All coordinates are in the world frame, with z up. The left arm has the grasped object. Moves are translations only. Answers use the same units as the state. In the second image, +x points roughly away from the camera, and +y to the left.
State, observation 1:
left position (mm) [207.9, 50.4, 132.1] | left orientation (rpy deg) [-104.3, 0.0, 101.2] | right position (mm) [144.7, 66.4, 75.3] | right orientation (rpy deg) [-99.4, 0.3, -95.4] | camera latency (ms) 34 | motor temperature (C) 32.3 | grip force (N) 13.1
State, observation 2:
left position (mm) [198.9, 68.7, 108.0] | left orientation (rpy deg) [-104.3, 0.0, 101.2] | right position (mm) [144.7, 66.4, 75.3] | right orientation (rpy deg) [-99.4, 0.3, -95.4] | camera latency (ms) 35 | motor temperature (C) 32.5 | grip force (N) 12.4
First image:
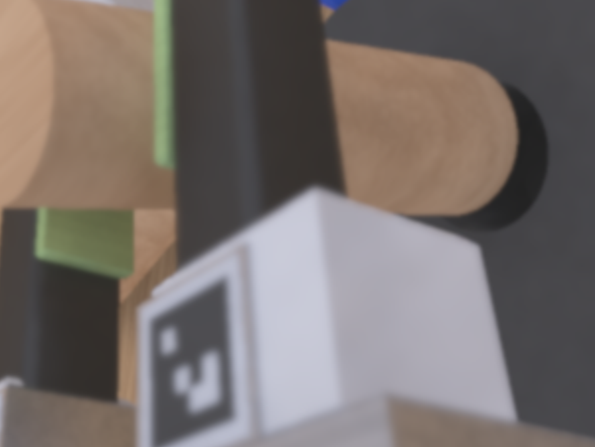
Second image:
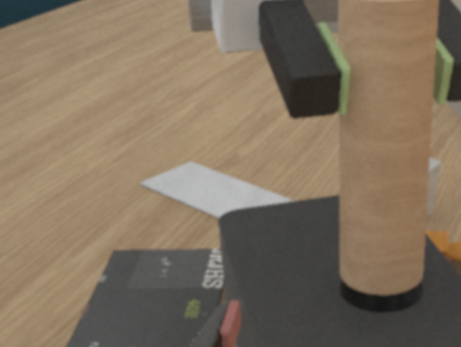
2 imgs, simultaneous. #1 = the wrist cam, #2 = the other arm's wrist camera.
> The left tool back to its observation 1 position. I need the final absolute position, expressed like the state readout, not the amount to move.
[207.9, 50.4, 132.1]

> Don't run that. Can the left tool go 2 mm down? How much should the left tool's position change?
[0.0, 0.0, -2.0]
